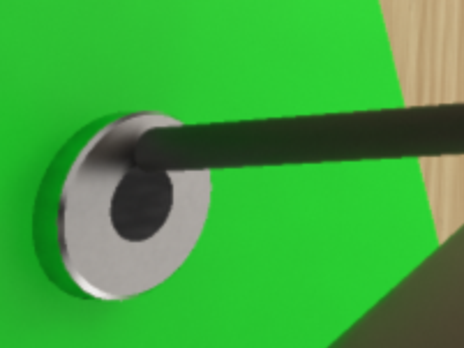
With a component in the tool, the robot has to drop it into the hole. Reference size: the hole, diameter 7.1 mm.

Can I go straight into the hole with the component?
No. Shift the component 4.8 mm down in the image. Then slide it straight in.
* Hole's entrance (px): [142, 202]
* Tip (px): [153, 149]
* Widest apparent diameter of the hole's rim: 81 px
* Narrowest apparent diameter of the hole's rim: 60 px
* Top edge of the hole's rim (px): [148, 163]
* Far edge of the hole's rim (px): [173, 200]
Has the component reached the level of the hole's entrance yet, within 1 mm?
Yes
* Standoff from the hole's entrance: 0.2 mm
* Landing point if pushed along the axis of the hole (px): [151, 150]
